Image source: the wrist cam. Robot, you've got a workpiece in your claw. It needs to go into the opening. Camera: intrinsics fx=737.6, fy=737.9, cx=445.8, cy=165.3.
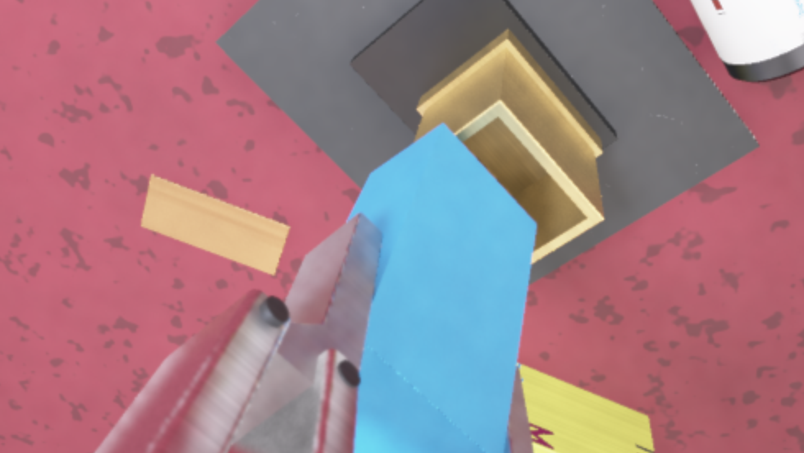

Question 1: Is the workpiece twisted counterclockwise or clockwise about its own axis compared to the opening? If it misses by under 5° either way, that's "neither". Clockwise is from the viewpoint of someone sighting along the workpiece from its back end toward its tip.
neither
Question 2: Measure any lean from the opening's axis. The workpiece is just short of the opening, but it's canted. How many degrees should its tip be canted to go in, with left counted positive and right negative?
+4°
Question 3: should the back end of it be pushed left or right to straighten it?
right
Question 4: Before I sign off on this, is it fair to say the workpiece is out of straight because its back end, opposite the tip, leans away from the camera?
Yes
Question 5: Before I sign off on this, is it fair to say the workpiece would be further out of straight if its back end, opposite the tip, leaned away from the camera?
Yes
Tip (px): (453, 198)
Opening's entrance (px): (504, 195)
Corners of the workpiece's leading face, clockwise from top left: (371, 173), (443, 122), (536, 224), (462, 265)
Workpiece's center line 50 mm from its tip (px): (414, 323)
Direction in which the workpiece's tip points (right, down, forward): [0.19, -0.54, 0.82]
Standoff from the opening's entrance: 5.5 mm
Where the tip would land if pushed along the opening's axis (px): (455, 188)
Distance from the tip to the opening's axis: 14.3 mm
